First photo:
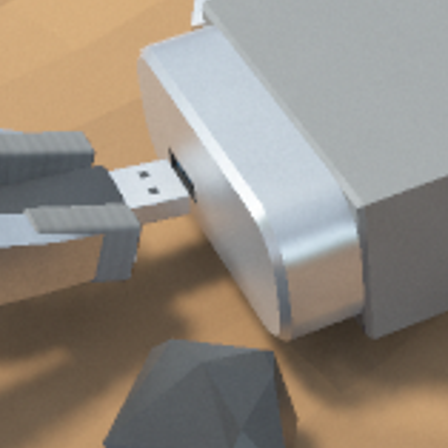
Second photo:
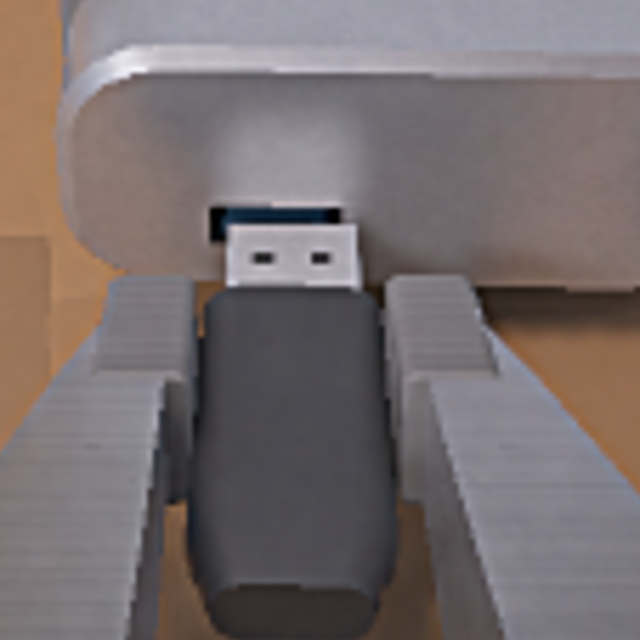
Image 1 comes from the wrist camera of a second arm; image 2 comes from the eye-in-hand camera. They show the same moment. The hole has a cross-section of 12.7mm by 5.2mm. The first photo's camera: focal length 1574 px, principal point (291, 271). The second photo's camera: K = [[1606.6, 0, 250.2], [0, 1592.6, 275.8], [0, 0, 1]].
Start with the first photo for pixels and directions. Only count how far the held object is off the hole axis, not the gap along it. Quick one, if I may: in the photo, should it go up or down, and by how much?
Up, 1.6 mm

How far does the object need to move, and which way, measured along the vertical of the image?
1.6 mm toward the top

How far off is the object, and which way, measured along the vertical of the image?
1.6 mm toward the bottom

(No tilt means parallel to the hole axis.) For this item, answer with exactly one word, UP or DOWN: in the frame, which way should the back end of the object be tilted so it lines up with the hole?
DOWN

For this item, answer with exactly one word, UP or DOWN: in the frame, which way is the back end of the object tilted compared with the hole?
UP

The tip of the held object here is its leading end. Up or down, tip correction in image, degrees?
Up 6°

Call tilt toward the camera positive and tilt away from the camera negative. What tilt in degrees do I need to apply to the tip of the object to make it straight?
+4°
